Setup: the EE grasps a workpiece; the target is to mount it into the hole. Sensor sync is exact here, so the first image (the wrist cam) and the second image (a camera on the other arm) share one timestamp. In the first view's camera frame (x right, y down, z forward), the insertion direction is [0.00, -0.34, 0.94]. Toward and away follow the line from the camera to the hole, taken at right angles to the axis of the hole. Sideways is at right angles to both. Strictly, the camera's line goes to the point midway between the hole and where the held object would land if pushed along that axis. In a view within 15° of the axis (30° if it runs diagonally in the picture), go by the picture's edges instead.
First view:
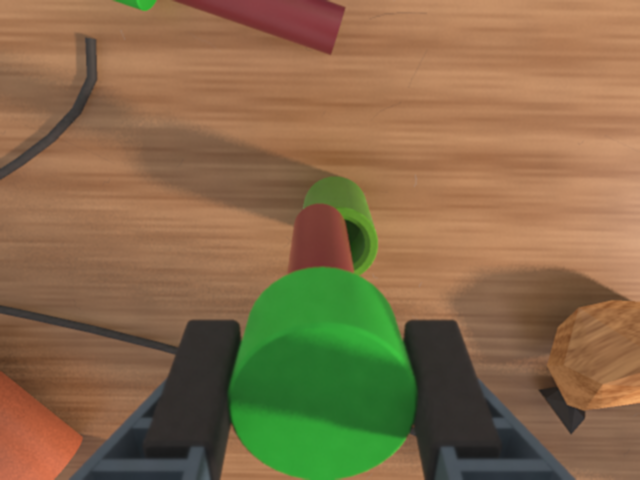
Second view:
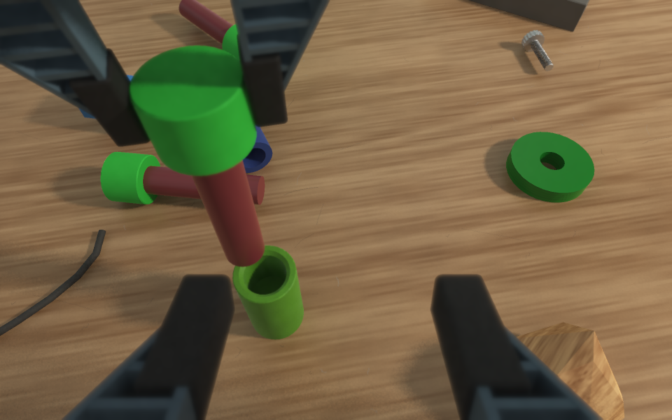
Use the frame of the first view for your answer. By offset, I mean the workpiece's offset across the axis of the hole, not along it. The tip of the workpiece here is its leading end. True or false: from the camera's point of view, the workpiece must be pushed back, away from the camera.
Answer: True
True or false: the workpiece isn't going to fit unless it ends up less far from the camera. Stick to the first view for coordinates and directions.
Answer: False
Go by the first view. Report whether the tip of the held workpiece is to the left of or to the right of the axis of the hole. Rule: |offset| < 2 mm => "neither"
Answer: left
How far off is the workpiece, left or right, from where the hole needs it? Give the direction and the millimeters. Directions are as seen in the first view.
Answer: 5.5 mm left
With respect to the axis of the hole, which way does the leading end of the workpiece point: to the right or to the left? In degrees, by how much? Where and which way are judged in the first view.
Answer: 1 deg left
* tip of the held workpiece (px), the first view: (319, 228)
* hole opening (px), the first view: (338, 245)
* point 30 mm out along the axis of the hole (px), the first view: (342, 286)
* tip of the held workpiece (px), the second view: (244, 249)
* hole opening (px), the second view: (264, 272)
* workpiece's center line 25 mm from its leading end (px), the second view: (232, 213)
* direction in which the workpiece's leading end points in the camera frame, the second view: [0.00, 0.57, 0.82]
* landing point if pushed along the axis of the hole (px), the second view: (247, 257)
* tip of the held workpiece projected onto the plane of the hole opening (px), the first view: (319, 221)
